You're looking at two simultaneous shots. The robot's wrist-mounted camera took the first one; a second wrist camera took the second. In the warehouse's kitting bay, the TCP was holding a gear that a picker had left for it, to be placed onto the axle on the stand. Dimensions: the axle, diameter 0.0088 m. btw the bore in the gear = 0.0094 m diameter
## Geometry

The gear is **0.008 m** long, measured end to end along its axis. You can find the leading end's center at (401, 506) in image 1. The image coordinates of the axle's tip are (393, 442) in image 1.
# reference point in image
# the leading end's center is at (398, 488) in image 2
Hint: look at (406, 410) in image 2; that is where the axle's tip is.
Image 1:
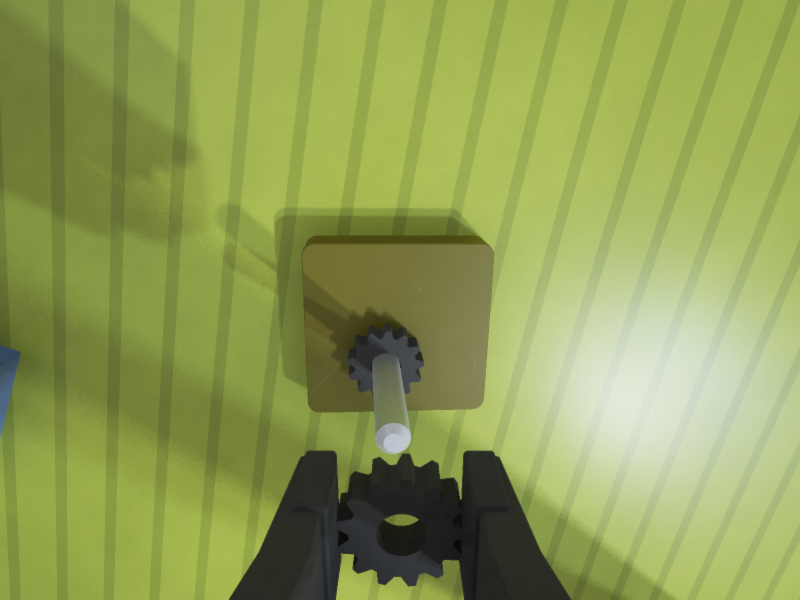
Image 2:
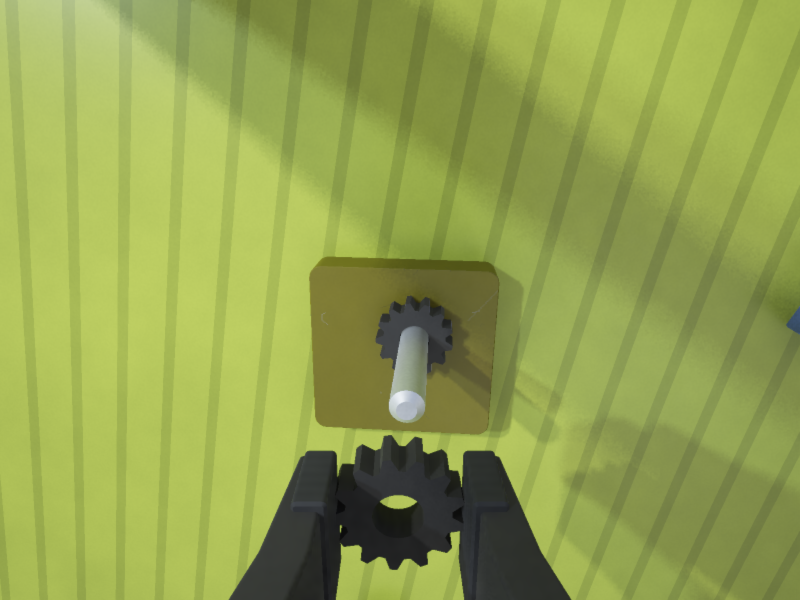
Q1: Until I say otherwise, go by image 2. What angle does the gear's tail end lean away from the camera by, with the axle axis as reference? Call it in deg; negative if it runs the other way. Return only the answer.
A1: -1
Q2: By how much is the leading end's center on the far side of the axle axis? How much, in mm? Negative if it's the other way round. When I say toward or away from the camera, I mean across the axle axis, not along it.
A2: 2.2
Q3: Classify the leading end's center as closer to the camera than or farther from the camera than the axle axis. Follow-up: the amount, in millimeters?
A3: Farther, 2.2 mm
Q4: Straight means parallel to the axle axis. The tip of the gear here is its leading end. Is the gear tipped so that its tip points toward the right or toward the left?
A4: Its tip points toward the left.
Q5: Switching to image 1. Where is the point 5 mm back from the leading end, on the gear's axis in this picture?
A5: (401, 524)
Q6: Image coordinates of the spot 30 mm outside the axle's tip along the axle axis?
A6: (402, 533)
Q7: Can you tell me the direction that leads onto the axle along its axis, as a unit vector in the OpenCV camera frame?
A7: [-0.07, -0.32, 0.95]
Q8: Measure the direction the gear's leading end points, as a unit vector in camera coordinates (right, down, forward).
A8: [0.00, -0.32, 0.95]
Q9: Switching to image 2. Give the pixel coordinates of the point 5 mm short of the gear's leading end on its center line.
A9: (398, 506)
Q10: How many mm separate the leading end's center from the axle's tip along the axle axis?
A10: 25.1 mm
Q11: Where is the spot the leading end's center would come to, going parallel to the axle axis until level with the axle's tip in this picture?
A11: (406, 419)
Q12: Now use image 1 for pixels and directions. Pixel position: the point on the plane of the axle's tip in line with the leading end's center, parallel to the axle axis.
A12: (394, 434)
